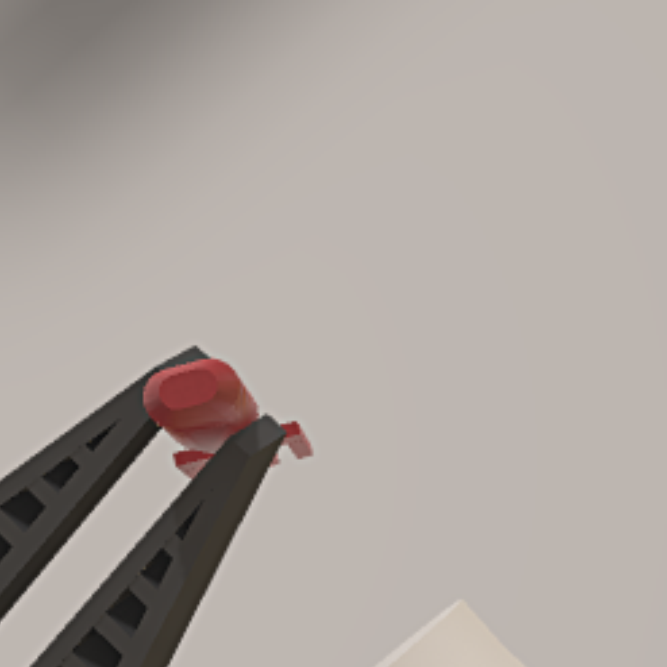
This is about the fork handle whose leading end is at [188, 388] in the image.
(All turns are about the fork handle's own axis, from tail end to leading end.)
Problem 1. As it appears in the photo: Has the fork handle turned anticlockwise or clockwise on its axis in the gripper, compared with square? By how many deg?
31 deg clockwise
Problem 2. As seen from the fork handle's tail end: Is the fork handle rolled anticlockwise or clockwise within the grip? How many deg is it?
31 deg anticlockwise
